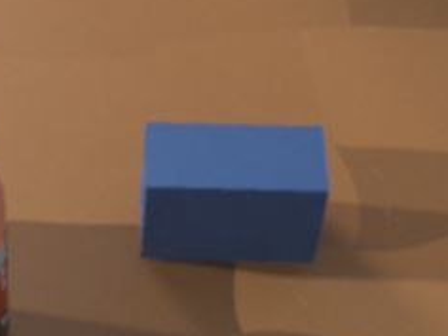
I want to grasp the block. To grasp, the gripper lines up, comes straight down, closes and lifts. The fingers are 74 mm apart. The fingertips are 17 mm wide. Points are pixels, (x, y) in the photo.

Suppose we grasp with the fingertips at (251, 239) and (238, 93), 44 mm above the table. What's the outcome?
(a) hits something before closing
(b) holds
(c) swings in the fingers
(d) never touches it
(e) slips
b
